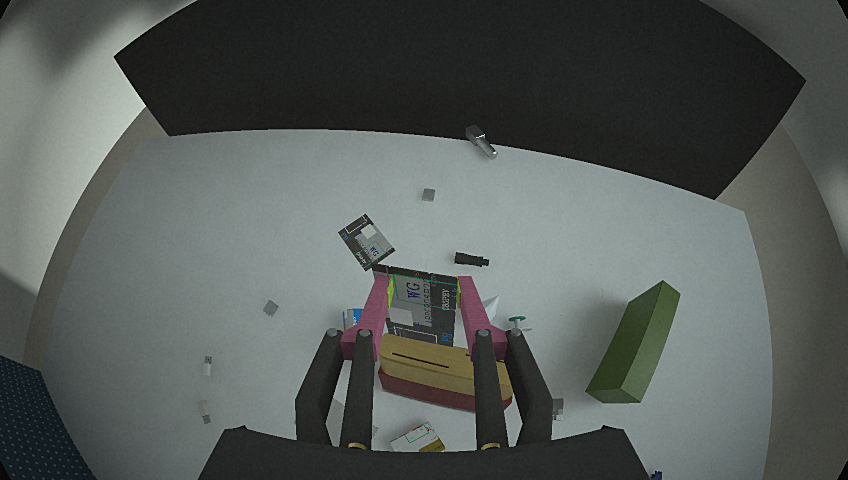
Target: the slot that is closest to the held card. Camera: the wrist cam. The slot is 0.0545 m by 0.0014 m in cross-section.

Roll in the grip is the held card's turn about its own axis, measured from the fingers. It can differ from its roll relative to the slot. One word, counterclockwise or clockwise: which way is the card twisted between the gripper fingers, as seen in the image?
clockwise
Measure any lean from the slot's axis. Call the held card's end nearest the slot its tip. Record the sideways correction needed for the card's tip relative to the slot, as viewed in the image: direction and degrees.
Left, 3°
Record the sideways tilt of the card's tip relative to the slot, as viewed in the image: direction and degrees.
Right, 3°
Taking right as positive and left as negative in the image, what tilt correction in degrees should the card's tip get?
-3°
